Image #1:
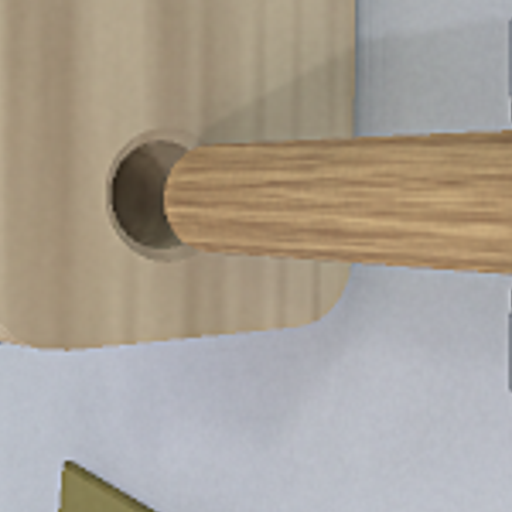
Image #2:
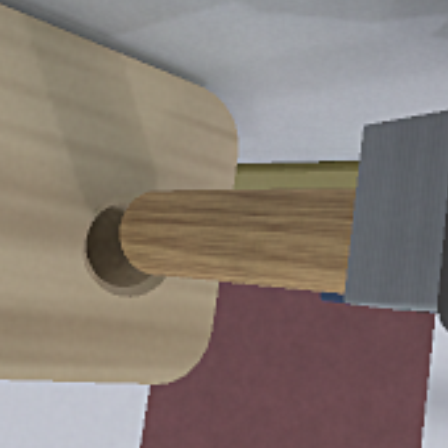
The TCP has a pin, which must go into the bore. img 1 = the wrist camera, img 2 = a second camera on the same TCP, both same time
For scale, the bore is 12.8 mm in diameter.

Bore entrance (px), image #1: (170, 194)
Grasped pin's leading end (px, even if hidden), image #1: (210, 198)
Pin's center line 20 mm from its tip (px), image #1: (320, 199)
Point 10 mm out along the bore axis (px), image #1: (221, 194)
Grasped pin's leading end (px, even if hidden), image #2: (155, 232)
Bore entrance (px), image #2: (131, 245)
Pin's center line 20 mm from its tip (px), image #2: (244, 236)
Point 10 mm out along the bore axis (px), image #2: (170, 245)
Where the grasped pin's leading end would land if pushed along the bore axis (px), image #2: (136, 232)
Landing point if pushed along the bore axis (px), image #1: (185, 198)
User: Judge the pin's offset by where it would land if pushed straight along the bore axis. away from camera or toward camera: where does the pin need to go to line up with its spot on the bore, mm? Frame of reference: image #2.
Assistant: toward camera, 0.7 mm
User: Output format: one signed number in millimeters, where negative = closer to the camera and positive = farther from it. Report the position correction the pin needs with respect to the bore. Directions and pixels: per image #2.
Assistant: -0.7
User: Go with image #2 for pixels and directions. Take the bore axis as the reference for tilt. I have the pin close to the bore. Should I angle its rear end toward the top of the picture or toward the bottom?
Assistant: Top
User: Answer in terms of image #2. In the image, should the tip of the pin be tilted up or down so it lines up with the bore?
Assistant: down
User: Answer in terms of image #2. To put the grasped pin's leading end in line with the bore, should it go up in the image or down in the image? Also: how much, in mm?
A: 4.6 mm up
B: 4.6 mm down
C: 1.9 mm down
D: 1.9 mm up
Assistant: C
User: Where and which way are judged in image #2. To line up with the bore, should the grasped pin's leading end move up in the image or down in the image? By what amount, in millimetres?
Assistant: 1.9 mm down
